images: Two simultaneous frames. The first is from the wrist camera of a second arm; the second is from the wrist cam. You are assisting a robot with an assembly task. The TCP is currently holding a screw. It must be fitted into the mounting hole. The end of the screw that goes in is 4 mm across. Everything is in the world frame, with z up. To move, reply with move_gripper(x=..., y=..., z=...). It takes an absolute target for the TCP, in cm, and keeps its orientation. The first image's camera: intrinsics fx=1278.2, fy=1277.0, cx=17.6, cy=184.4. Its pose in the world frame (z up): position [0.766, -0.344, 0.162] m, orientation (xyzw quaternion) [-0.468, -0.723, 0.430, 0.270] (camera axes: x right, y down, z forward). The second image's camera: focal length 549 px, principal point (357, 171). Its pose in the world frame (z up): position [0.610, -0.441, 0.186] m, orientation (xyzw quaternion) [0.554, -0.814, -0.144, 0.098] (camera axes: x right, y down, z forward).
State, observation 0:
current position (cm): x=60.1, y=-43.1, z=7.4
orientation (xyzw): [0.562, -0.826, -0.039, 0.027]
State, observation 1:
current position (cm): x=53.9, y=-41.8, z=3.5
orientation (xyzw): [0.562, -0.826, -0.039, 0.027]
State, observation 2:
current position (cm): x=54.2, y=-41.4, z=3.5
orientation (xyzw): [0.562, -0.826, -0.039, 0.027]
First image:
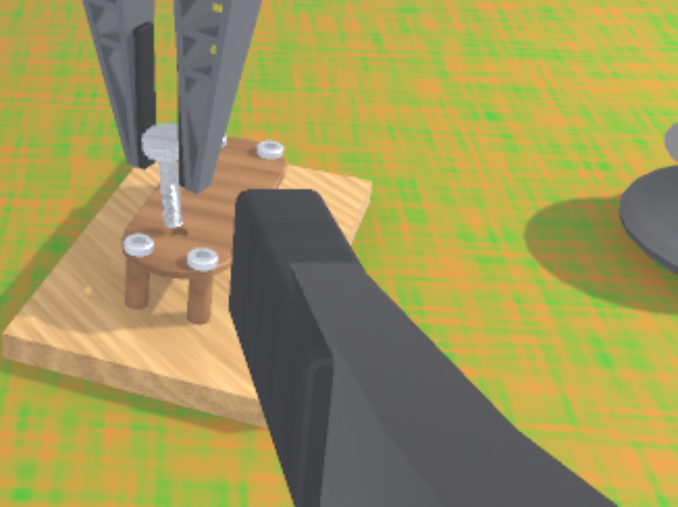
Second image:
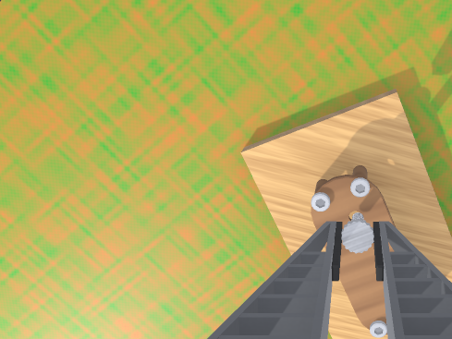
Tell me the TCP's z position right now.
3.5
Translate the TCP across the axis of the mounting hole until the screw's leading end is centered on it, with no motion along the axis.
move_gripper(x=54.2, y=-41.3, z=3.5)
